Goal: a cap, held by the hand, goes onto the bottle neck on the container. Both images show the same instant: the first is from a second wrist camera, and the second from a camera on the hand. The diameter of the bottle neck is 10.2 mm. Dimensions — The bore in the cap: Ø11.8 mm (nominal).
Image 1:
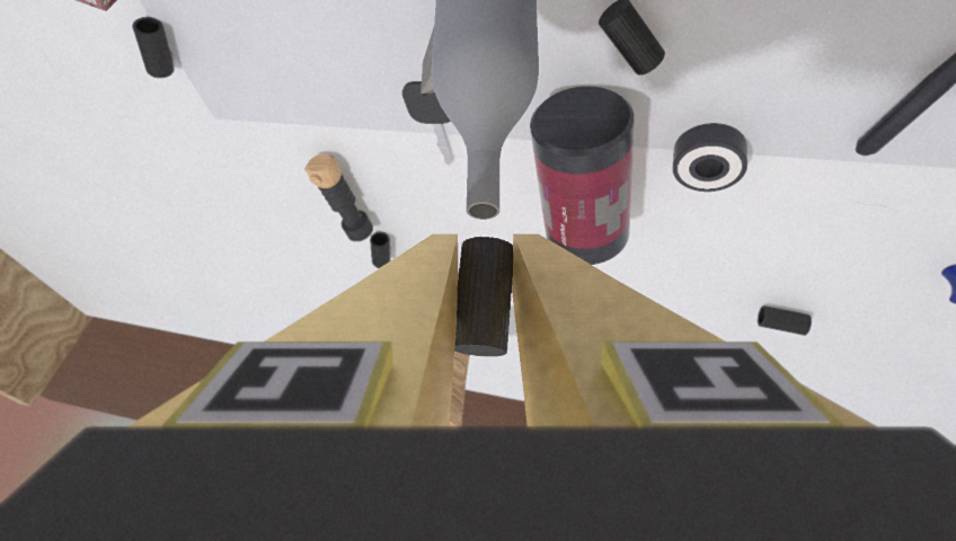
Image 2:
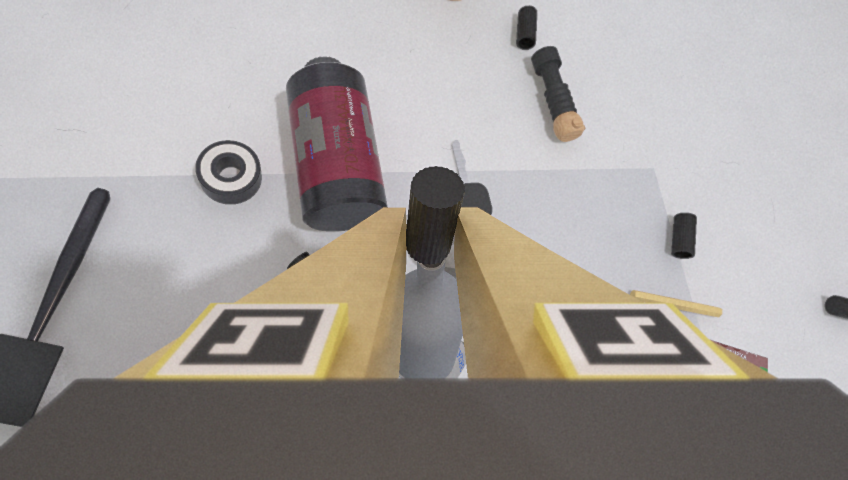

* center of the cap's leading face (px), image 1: (488, 246)
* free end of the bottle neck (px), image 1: (483, 211)
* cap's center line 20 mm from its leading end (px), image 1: (482, 313)
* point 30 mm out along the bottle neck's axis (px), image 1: (481, 304)
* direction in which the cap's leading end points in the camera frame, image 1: [0.09, -0.94, 0.33]
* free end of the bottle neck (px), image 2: (431, 257)
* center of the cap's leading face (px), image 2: (427, 244)
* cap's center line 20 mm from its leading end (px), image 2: (434, 208)
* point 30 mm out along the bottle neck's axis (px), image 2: (434, 215)
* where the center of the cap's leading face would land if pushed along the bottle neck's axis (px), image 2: (427, 260)
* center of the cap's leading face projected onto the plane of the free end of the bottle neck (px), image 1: (488, 209)
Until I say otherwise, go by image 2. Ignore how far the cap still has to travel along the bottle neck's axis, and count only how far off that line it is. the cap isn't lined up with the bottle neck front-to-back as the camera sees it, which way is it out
forward, toward the camera
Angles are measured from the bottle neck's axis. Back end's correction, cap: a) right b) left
b
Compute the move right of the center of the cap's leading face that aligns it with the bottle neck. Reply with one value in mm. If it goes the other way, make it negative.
2
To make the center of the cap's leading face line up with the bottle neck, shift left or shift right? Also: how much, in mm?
2 mm right
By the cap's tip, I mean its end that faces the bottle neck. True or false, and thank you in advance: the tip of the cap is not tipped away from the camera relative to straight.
True
